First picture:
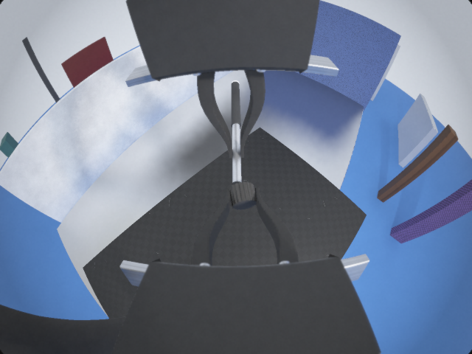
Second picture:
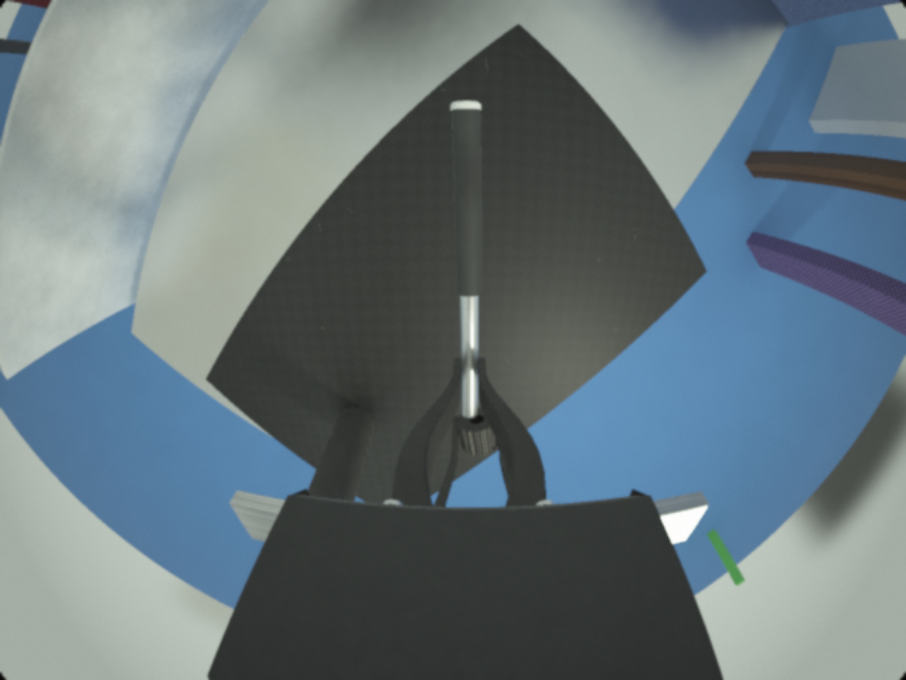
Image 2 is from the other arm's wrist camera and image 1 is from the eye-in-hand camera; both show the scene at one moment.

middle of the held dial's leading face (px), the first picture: [241, 187]
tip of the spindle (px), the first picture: [237, 182]
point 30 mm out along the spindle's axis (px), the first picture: [237, 215]
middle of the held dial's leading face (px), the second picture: [476, 419]
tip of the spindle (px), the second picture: [469, 413]
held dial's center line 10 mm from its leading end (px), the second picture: [479, 433]
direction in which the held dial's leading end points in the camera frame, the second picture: [-0.17, -0.90, -0.40]
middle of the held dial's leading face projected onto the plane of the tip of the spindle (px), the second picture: [476, 412]
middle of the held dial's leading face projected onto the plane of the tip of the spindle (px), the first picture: [241, 182]

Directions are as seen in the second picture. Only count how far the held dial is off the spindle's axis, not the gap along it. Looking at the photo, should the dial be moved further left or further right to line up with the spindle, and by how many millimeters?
Further left, 4 mm

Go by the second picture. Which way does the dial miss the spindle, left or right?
right

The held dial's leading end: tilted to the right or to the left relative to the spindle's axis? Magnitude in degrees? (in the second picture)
8° left

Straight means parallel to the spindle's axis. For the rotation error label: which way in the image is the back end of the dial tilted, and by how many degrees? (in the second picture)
Right, 8°

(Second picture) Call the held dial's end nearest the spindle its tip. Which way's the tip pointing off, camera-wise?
Away from the camera.

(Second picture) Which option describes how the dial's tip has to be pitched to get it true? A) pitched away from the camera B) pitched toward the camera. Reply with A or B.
B
